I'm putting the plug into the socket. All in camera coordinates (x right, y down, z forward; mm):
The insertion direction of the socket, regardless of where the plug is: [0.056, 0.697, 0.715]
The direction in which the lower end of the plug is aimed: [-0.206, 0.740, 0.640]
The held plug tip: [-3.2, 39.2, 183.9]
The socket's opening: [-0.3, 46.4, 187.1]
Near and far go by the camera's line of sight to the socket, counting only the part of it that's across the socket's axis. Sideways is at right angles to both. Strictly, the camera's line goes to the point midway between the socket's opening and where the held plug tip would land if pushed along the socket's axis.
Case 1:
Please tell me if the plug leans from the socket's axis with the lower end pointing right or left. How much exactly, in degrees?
Left, 16°
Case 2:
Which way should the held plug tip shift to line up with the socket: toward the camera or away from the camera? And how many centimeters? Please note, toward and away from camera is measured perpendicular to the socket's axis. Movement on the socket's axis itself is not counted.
Toward, 0.32 cm
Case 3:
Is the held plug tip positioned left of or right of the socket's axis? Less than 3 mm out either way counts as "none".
none
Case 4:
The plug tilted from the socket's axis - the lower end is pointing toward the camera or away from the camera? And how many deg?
Toward, 3°
